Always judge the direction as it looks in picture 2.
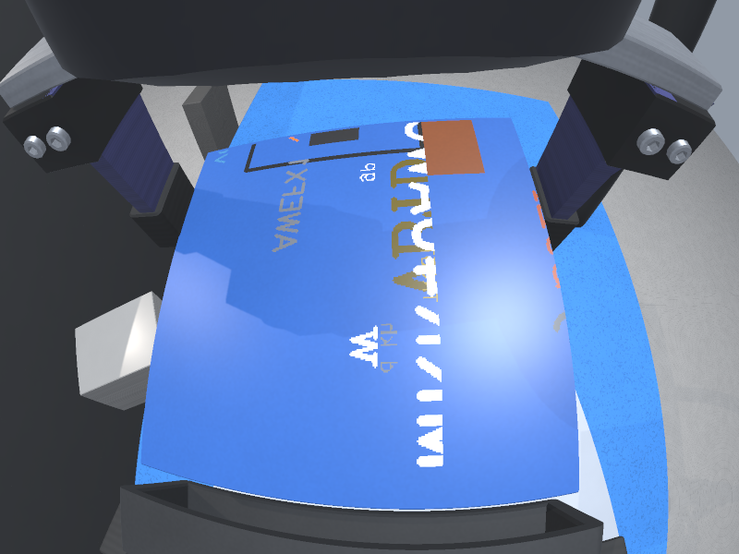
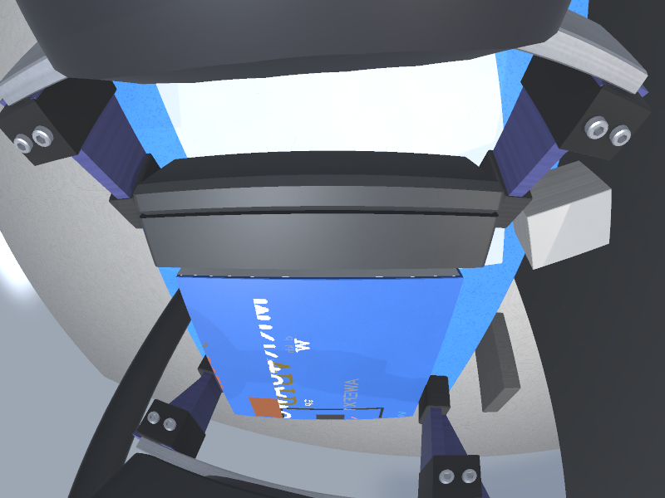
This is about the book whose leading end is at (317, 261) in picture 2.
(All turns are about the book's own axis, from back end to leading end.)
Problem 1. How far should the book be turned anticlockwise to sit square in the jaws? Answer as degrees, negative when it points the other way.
-10
